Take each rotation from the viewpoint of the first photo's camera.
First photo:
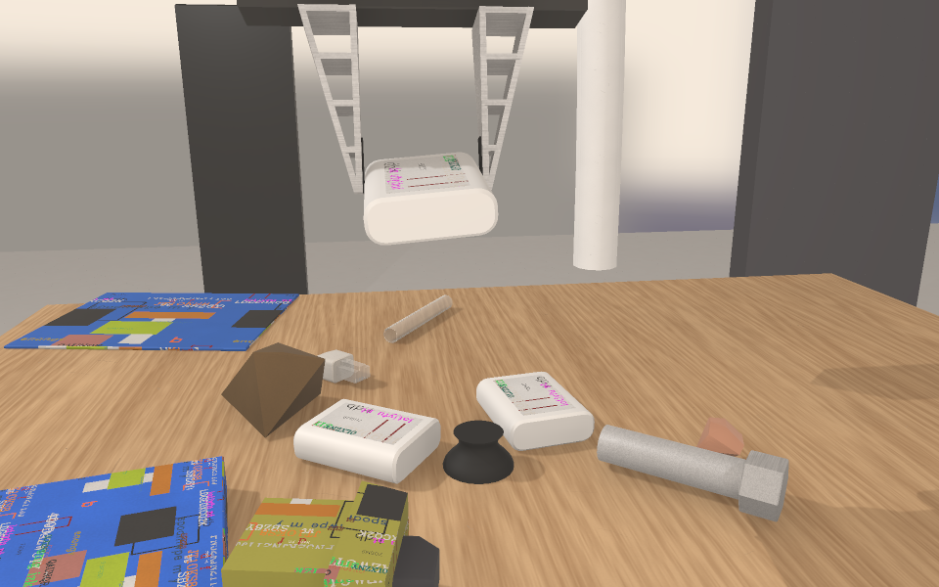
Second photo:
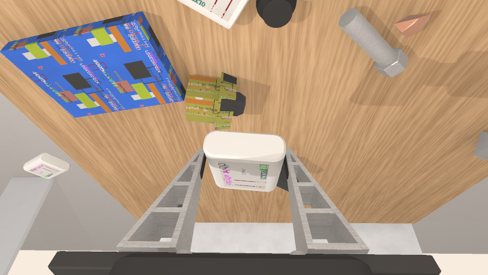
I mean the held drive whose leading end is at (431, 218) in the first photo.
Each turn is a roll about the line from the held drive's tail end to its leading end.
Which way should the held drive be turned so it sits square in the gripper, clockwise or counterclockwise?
Clockwise
